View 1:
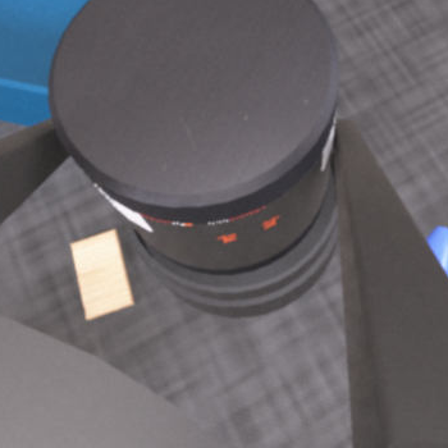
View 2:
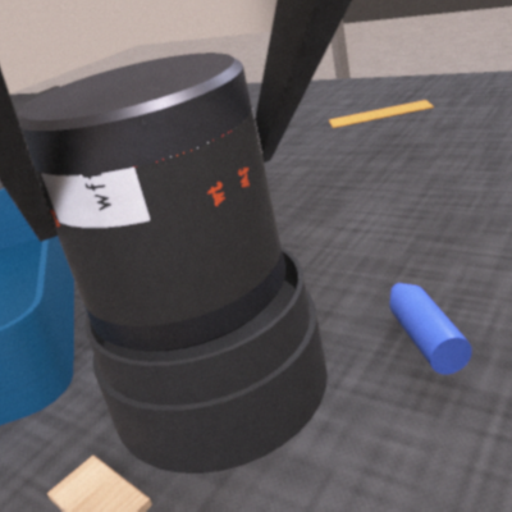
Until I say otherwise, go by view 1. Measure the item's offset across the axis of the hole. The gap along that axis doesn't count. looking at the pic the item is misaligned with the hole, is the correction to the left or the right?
to the right

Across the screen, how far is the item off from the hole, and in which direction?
1 mm to the left

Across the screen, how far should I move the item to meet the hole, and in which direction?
1 mm to the right

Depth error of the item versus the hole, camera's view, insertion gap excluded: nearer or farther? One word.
farther
